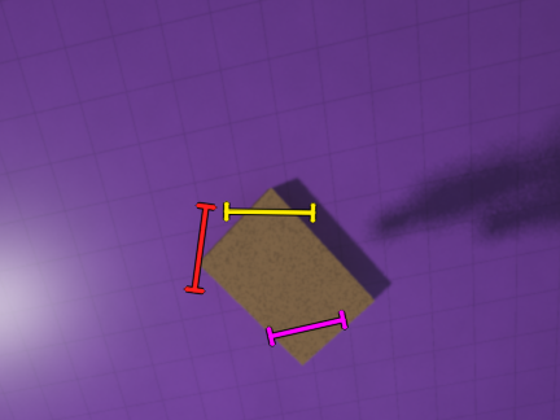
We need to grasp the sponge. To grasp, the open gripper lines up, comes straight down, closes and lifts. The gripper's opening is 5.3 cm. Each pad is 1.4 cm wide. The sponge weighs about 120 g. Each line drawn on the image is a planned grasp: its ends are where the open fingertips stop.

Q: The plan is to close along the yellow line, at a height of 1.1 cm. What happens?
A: It slips out as the fingers close.
